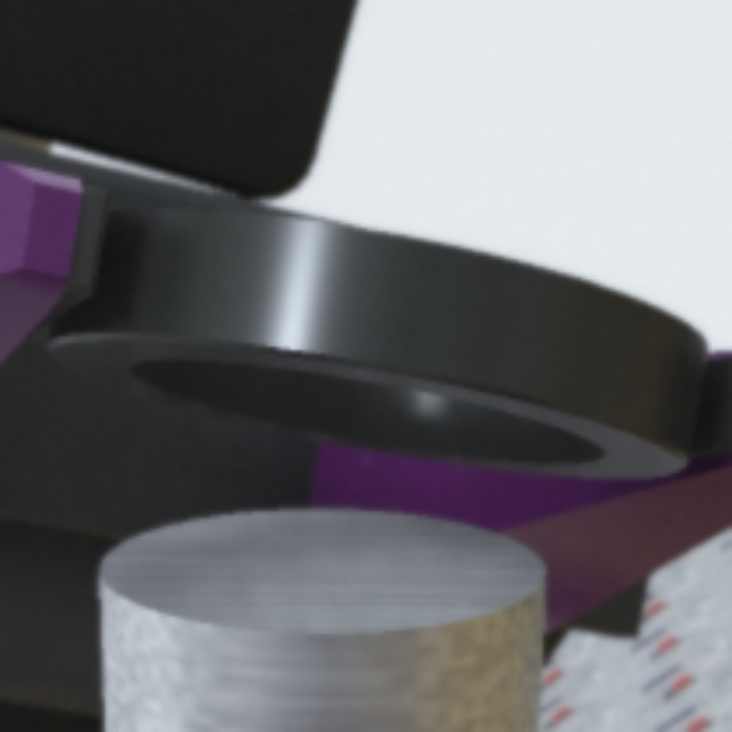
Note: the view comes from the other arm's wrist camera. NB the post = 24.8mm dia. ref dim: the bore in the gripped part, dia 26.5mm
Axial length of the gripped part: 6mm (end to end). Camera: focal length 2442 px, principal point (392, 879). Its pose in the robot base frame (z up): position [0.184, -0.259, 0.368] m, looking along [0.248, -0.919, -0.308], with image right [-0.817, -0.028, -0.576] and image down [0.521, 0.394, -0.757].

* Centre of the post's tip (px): (323, 566)
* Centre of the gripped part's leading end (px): (367, 414)
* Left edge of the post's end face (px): (101, 564)
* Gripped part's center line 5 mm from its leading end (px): (382, 324)
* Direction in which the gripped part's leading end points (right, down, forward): [-0.17, 0.98, 0.06]
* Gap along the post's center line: 8.2 mm
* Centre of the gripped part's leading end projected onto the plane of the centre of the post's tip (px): (365, 559)
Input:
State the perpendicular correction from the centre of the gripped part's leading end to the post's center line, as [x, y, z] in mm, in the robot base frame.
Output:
[1.9, 1.6, 1.4]
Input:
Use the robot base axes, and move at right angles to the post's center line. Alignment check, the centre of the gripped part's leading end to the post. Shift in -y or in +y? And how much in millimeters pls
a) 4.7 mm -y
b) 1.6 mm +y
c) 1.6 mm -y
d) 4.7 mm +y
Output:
b
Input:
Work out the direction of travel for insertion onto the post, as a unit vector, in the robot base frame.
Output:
[0.59, 0.00, -0.81]
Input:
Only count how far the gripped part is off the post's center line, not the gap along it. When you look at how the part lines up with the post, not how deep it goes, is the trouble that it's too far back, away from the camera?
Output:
Yes
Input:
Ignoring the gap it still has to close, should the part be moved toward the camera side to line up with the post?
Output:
Yes
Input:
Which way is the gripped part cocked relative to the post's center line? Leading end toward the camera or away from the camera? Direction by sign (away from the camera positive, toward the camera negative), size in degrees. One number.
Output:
-19
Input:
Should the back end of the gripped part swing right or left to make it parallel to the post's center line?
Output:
Left
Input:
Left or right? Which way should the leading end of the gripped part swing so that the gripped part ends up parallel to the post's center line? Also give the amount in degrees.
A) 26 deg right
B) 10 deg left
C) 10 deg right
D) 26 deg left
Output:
C
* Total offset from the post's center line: 2.8 mm
